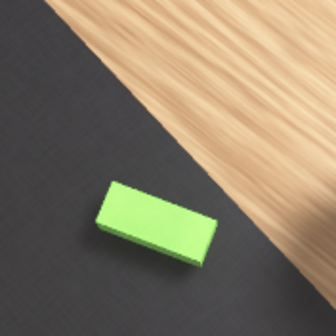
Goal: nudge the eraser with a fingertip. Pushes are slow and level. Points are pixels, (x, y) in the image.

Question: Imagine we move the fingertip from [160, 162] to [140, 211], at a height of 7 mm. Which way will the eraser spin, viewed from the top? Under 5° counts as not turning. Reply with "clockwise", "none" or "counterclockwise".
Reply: counterclockwise
